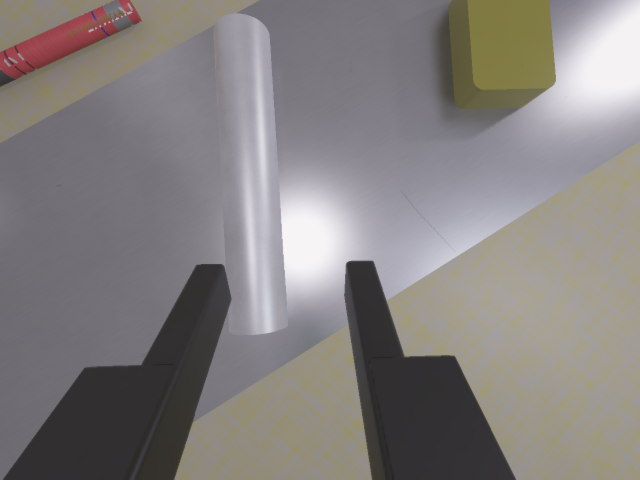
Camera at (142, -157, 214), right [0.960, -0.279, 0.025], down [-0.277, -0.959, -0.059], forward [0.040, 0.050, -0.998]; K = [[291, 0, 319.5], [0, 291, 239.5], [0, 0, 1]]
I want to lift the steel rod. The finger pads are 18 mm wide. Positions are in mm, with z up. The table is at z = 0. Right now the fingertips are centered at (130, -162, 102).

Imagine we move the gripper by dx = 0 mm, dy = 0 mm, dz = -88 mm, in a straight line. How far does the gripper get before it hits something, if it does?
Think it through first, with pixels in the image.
Path of the gripper's tip: (287, 280) to (298, 270)
Height above the table: 102 mm to 14 mm
After 60 mm, a finger hits the steel rod at (250, 284).
Answer: About 60 mm

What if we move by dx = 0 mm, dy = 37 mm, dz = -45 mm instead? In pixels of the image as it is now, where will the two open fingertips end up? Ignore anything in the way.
(234, 208) and (316, 206)

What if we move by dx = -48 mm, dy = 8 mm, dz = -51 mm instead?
(166, 284) and (246, 282)

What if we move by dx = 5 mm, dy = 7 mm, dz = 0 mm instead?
(238, 261) and (353, 258)

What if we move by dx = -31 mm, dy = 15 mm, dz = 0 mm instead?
(138, 268) and (255, 265)

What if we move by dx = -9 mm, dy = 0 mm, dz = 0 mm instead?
(206, 288) and (322, 285)

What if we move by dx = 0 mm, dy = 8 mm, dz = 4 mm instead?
(219, 261) and (339, 258)

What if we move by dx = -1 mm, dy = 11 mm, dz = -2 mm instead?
(221, 254) and (334, 251)

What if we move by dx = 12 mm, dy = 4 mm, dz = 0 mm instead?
(257, 262) and (372, 260)
